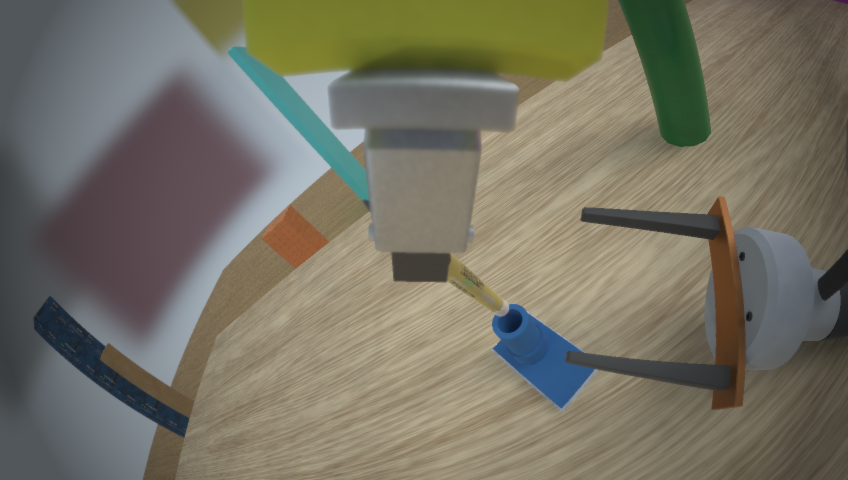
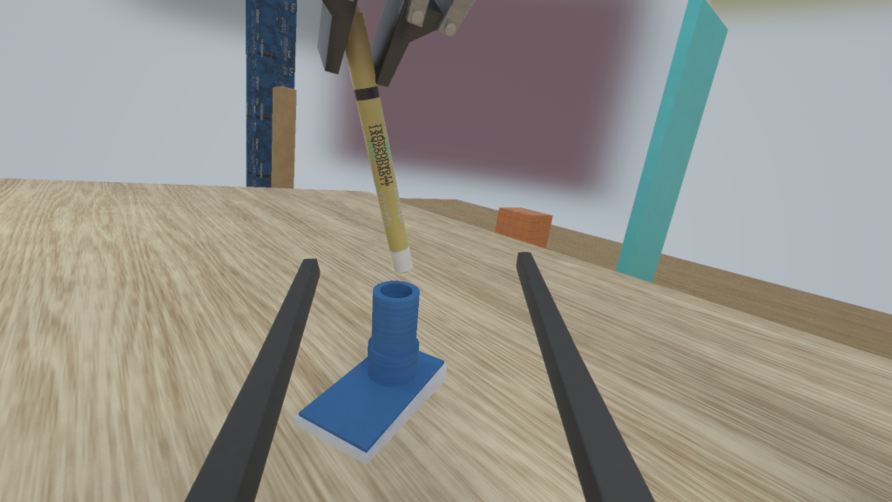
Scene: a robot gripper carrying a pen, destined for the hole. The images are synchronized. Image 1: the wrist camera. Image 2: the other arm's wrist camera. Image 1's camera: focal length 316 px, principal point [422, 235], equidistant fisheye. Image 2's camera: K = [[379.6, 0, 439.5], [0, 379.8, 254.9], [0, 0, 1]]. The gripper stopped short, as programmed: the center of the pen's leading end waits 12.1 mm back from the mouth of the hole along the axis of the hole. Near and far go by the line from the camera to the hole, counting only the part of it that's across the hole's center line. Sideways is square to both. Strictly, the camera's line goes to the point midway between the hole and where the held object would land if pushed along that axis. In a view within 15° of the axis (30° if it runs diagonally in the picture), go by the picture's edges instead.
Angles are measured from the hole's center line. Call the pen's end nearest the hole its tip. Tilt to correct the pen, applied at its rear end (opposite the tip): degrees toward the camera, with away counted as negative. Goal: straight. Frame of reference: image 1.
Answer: -13°
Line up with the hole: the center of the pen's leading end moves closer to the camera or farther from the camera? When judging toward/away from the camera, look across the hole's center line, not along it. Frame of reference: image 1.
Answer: Closer
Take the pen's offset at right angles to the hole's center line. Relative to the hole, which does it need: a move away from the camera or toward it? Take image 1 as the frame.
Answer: toward
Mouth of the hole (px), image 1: [509, 320]
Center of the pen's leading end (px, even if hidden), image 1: [501, 308]
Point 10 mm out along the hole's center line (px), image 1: [504, 314]
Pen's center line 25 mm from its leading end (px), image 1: [489, 299]
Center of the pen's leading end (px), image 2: [403, 269]
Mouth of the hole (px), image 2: [396, 290]
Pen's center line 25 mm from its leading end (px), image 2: [394, 228]
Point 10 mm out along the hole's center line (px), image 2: [397, 274]
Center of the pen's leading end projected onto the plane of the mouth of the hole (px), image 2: [402, 288]
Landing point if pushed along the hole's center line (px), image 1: [507, 316]
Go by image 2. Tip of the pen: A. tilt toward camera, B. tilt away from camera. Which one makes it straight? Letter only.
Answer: A
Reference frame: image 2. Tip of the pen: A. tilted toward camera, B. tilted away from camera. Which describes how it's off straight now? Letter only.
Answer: B
